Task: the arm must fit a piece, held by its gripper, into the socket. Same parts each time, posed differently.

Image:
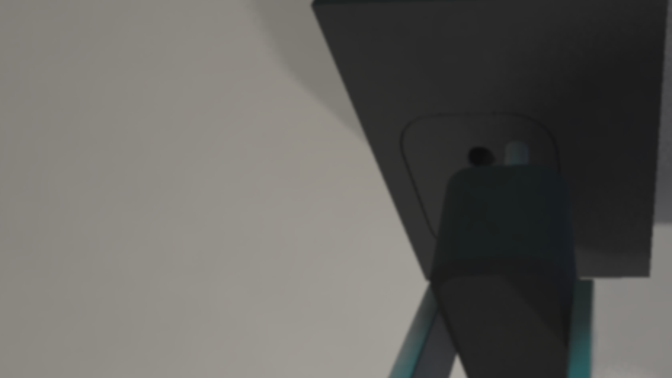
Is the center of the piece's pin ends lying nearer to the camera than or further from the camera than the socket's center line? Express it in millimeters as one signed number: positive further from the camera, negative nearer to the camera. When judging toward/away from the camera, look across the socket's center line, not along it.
-10.3
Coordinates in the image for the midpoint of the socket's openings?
(488, 192)
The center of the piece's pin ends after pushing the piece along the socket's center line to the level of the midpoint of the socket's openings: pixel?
(526, 162)

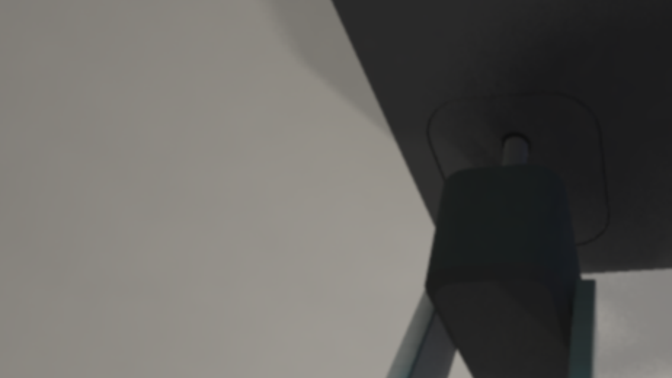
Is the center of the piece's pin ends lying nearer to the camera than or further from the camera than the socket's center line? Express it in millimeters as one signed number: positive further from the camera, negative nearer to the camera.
-0.4
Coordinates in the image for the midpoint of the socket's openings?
(525, 182)
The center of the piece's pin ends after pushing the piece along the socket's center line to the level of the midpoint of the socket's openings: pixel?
(525, 181)

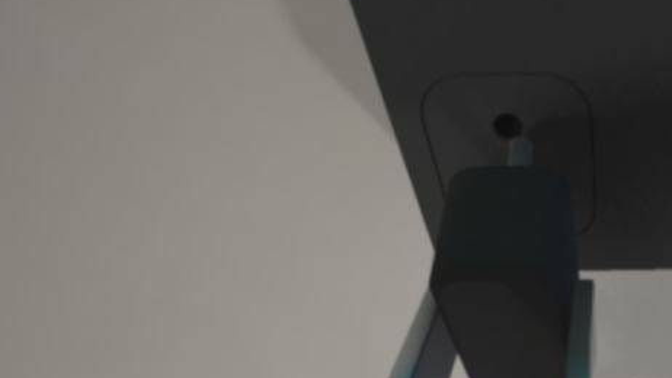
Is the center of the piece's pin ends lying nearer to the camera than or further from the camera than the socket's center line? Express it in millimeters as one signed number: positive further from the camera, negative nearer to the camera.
0.2
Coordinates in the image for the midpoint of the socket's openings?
(514, 167)
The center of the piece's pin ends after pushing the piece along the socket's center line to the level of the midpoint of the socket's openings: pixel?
(529, 171)
